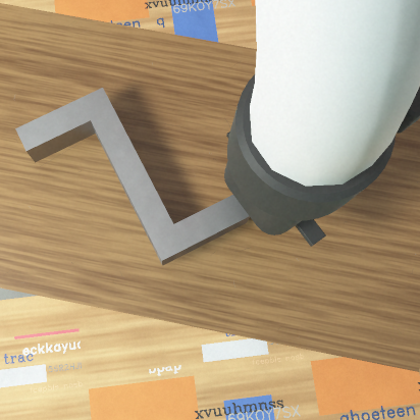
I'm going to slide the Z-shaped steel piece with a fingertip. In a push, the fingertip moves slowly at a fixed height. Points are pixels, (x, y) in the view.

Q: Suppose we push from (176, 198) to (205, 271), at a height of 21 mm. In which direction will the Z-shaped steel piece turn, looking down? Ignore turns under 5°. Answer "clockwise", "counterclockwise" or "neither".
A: clockwise
